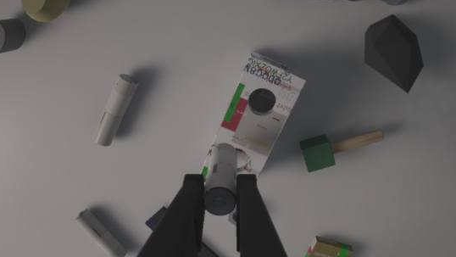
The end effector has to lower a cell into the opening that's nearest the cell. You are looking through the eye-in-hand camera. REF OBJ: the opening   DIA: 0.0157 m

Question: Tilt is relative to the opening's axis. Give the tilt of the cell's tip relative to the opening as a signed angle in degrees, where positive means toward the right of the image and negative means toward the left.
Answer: -4°
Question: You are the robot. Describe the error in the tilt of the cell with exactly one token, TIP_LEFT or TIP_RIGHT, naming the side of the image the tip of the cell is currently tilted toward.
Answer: TIP_LEFT
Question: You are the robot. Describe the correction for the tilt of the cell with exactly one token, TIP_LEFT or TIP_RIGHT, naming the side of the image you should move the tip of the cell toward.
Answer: TIP_RIGHT
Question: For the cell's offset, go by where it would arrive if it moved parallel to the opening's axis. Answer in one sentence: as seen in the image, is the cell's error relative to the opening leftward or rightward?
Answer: Its error is leftward.
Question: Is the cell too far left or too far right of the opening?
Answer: left
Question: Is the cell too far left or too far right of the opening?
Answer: left
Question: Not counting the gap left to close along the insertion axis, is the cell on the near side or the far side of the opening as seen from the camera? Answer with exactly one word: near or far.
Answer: near
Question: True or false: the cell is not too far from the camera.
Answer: True
